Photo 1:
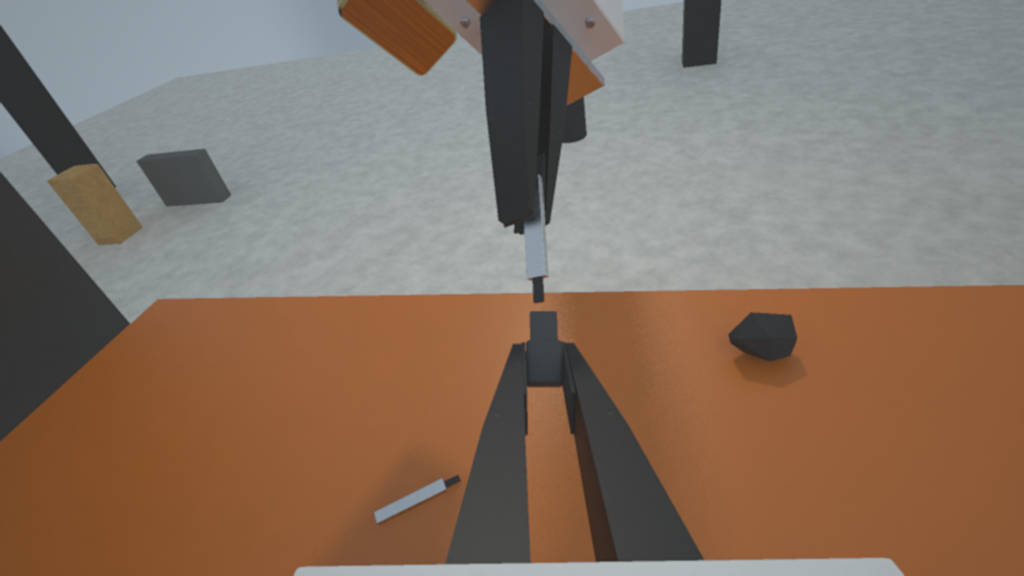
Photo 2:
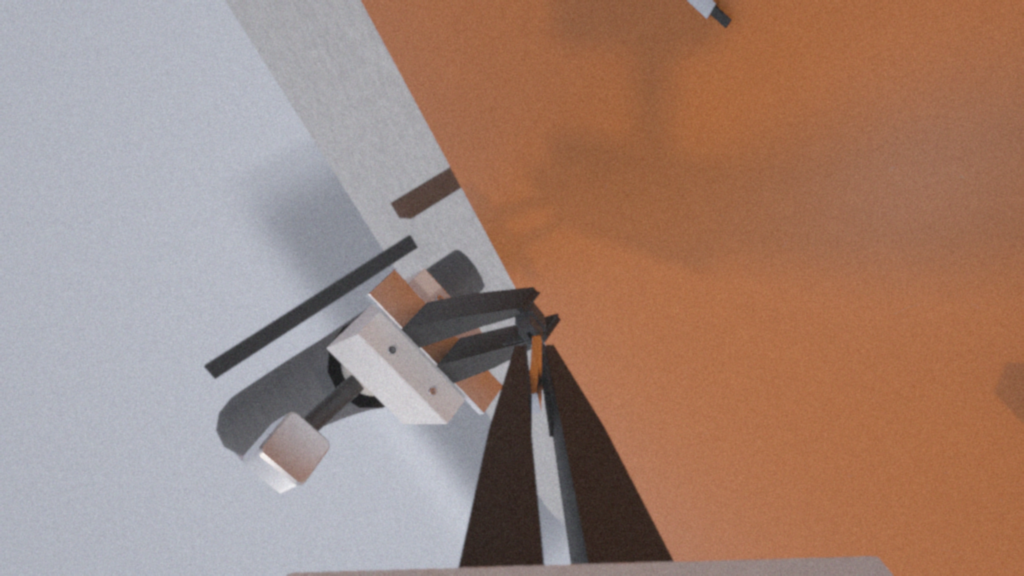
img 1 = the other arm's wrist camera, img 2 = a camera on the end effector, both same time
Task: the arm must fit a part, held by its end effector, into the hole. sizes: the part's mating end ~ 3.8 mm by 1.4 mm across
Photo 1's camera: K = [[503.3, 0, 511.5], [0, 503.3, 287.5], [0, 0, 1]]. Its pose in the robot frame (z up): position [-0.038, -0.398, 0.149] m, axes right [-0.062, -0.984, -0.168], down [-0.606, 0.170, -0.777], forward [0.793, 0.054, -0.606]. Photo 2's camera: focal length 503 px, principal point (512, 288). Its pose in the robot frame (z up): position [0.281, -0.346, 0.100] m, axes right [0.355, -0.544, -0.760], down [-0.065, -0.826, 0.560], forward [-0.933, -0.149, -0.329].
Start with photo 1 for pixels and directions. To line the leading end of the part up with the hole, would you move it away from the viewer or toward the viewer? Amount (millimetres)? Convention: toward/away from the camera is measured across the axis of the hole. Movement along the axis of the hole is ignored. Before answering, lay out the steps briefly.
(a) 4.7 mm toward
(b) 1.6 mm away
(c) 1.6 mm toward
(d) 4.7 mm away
Photo 1: tip at (539, 302), hole at (543, 313)
Photo 2: tip at (538, 334), hole at (531, 336)
Let g be the gap along the axis, d the offset away from photo 1's camera, and s the offset to the right in photo 1
s ≈ -1.3 mm
In photo 1 it looks 4.0 mm out along the axis: 0.95 g - 0.3 d = 4.0
In photo 2 it looks 3.2 mm across the axis (right is positive): 0.83 d + 0.55 s = 3.2
Solving: g = 5.7 mm, d = 4.7 mm
Answer: a
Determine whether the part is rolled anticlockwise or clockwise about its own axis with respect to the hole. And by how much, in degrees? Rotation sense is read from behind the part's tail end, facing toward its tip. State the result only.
26° clockwise
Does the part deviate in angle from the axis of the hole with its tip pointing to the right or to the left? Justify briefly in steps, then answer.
Tip at (539, 302)
30 mm back along its center line: (534, 223)
If it were straight, that would be at (537, 225)
The difference has a component of 2.9 px to the left
At about 2.72 px/mm, that's 2.9 / 2.72 = 1.1 mm
Its tail end leans asin(1.1 / 30) = 2° that way, so its tip points to the right
Answer: Right
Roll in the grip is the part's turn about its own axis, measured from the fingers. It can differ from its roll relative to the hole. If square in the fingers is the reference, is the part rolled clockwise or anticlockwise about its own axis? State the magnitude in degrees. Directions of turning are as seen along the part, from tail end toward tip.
11° anticlockwise
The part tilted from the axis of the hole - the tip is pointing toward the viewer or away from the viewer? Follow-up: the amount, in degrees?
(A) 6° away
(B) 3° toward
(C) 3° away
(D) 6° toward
C
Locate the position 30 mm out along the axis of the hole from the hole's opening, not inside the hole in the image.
(541, 233)
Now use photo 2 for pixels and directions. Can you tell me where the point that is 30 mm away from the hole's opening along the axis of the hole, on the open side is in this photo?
(532, 374)
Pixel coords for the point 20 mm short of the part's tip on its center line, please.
(537, 358)
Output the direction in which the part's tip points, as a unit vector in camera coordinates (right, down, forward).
[0.08, -0.35, 0.93]
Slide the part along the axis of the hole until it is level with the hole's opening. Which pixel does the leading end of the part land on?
(538, 328)
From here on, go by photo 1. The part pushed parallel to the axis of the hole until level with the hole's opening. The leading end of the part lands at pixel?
(539, 317)
